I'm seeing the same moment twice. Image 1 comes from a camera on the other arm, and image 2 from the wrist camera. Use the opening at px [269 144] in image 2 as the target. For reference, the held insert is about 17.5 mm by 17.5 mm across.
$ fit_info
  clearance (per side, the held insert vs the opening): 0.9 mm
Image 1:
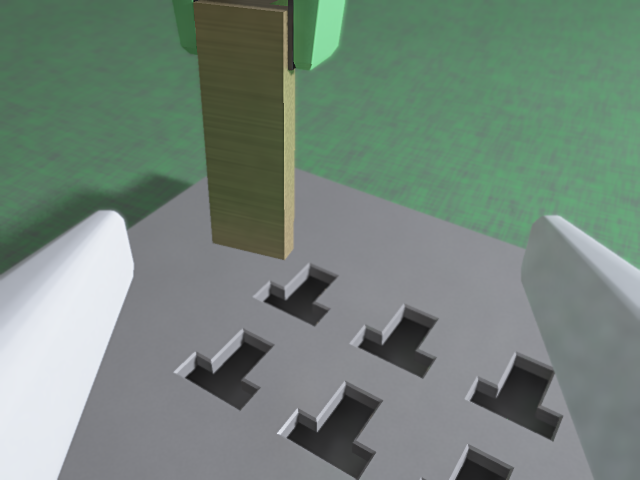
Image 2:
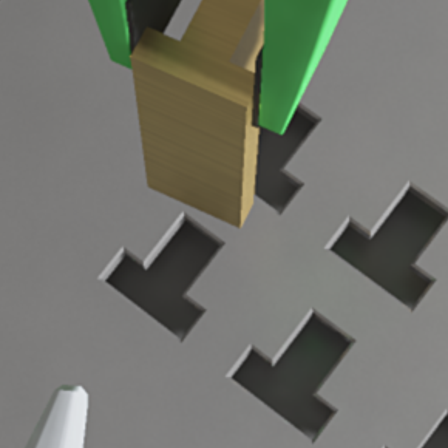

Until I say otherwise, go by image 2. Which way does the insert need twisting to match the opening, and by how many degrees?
Clockwise, 12°
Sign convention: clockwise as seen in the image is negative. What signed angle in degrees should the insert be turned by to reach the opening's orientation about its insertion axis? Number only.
-12
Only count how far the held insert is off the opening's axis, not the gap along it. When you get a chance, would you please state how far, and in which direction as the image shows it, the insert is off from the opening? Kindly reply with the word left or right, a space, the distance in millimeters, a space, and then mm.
left 9 mm
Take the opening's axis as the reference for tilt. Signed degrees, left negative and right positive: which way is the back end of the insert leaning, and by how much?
+2°
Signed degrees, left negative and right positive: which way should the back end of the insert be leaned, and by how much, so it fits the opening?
-2°
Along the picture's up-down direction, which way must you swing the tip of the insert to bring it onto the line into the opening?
Upward
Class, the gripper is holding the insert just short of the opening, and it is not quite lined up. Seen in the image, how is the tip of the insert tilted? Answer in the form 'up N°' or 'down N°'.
down 7°
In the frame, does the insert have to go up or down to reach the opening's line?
It has to go up in the frame.
